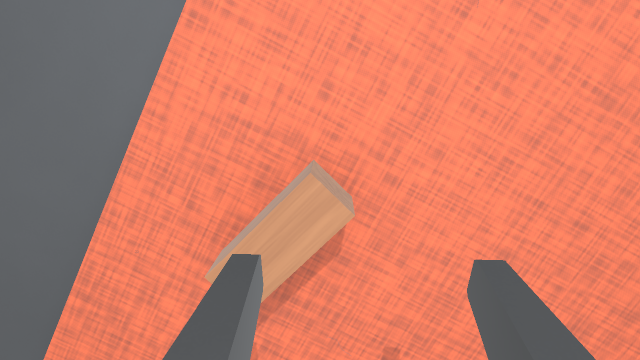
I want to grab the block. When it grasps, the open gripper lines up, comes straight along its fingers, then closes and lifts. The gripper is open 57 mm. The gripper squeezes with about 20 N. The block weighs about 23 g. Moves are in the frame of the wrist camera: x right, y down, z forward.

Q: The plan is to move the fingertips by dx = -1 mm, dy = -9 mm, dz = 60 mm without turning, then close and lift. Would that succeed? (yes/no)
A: no

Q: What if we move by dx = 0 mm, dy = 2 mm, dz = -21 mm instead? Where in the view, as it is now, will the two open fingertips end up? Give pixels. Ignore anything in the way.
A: (248, 301) and (505, 308)

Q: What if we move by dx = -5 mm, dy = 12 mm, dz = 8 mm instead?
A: (249, 304) and (443, 310)

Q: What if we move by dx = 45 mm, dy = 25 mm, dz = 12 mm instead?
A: (414, 344) and (603, 349)

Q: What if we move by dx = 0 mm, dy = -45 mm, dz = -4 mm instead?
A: (260, 104) and (476, 107)
